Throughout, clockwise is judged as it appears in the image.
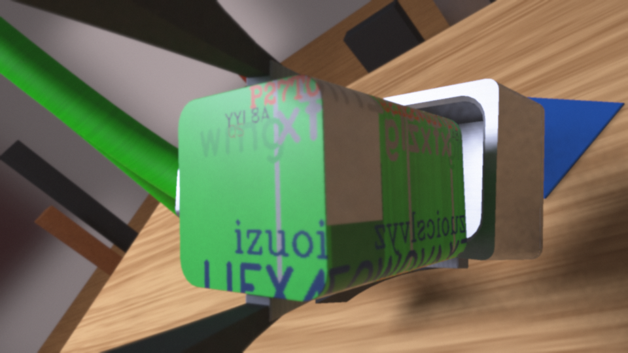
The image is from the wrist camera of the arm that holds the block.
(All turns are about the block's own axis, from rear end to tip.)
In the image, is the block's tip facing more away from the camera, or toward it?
Away
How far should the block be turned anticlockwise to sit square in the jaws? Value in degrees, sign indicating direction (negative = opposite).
-2.2
